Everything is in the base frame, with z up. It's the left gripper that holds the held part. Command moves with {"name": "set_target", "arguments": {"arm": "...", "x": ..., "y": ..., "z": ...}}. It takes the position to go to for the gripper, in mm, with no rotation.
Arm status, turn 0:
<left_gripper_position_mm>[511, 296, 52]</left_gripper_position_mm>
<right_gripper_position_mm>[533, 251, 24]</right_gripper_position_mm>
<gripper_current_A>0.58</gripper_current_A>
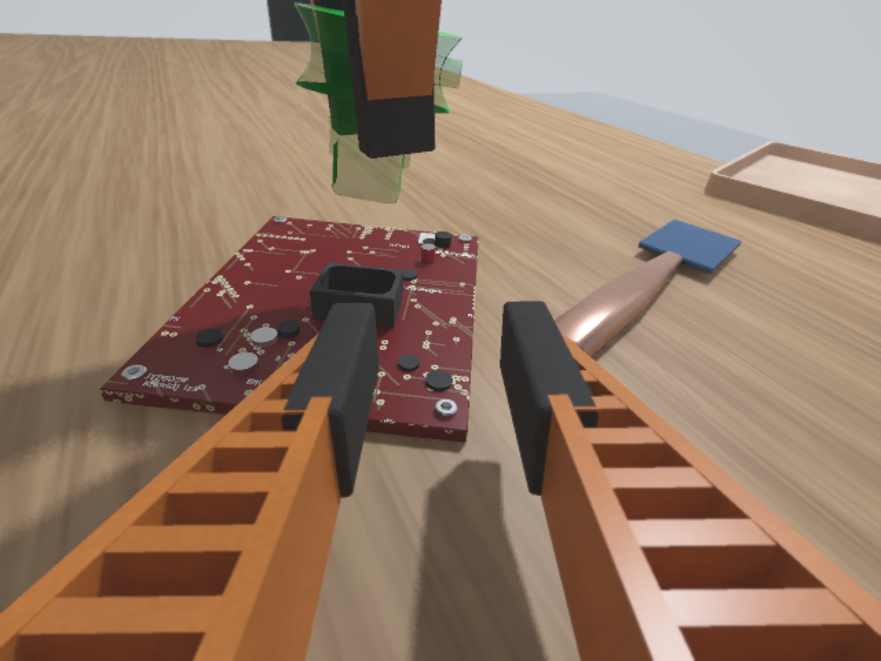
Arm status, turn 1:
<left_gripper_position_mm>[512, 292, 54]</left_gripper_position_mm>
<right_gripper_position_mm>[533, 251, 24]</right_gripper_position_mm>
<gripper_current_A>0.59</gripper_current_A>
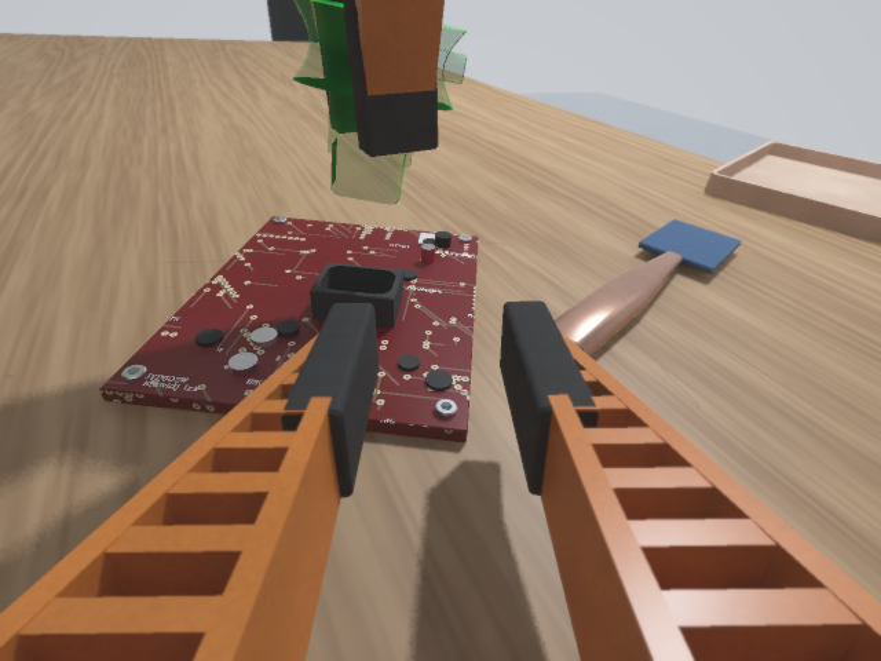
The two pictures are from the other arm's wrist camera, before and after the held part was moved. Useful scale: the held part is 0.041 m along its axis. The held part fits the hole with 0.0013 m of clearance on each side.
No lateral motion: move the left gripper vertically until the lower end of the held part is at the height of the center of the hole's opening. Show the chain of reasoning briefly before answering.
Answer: Now at [512, 292, 54]
Move by [0, 0, -24]
x: 512 + 0 = 512
y: 292 + 0 = 292
z: 54 - 24 = 30
Final answer: {"name": "set_target", "arguments": {"arm": "left", "x": 512, "y": 292, "z": 30}}

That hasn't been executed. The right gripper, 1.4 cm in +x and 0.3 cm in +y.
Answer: {"name": "set_target", "arguments": {"arm": "right", "x": 547, "y": 254, "z": 24}}
